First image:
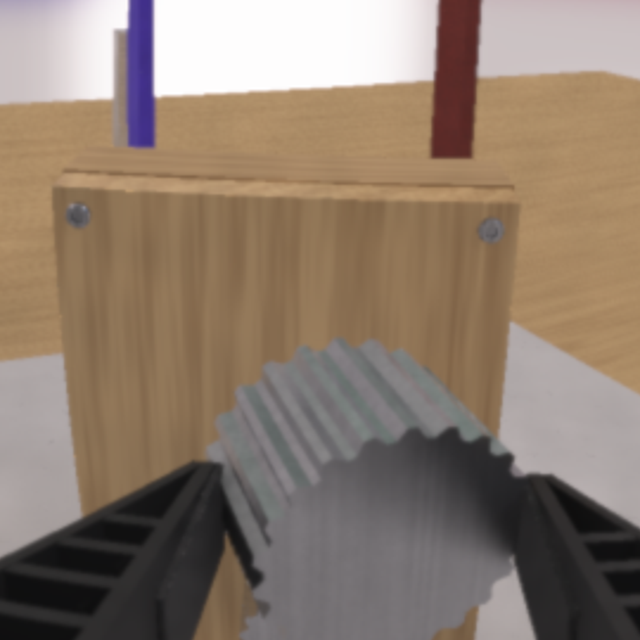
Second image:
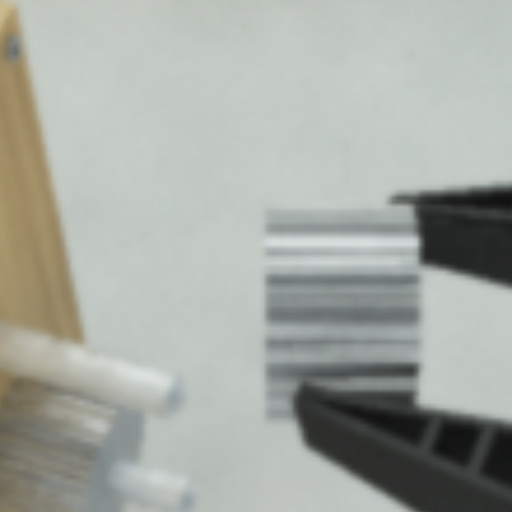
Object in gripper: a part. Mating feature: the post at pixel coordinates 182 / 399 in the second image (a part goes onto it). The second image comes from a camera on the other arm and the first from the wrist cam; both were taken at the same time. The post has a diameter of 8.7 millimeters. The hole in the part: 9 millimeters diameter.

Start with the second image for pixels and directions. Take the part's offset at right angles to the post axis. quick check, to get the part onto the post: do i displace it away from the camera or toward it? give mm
away from the camera, 28.2 mm
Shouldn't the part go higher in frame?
No
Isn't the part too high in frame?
Yes
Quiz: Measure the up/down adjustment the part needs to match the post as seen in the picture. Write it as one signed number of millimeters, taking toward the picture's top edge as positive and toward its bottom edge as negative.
-18.2 mm
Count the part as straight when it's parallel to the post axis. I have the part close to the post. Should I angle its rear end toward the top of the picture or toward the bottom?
Bottom
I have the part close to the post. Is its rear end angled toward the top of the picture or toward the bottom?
Top
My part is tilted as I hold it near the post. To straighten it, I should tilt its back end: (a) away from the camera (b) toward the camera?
b
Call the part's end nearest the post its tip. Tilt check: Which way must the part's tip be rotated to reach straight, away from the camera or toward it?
The tip must be rotated 11° away from the camera.
